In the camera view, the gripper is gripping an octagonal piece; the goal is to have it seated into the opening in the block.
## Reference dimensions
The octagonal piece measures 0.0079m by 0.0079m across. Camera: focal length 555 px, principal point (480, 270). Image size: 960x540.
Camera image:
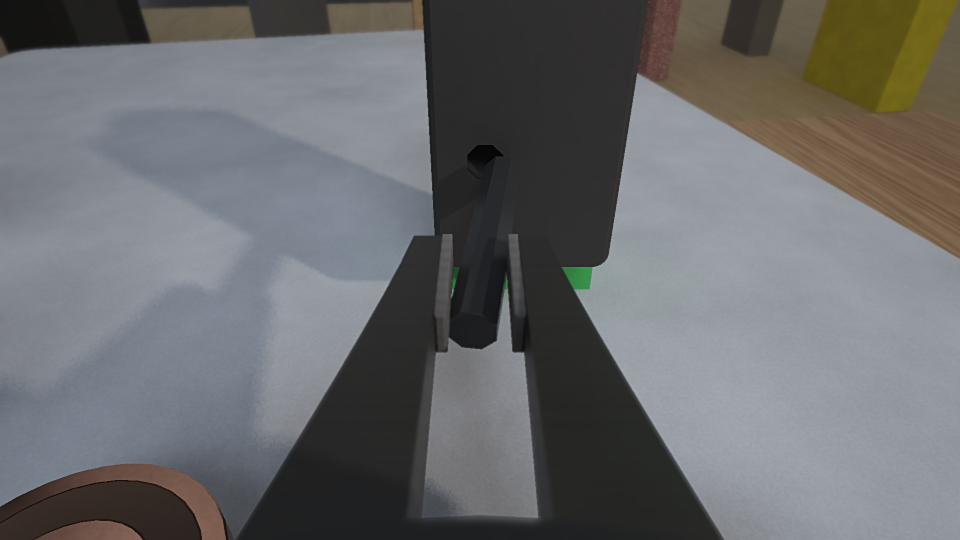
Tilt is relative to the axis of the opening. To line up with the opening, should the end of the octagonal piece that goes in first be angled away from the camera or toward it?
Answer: away
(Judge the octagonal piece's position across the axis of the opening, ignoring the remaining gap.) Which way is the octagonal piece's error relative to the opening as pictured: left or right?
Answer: Right
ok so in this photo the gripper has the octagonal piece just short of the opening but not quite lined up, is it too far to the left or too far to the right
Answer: too far to the right
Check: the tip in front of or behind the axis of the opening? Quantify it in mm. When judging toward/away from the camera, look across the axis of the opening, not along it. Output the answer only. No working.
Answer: Behind, 0.4 mm
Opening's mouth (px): (485, 162)
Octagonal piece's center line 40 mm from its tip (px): (478, 296)
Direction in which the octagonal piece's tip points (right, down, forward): [0.13, -0.64, 0.75]
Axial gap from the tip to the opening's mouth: 5.1 mm
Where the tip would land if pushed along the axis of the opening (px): (502, 163)
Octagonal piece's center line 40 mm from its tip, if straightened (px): (512, 278)
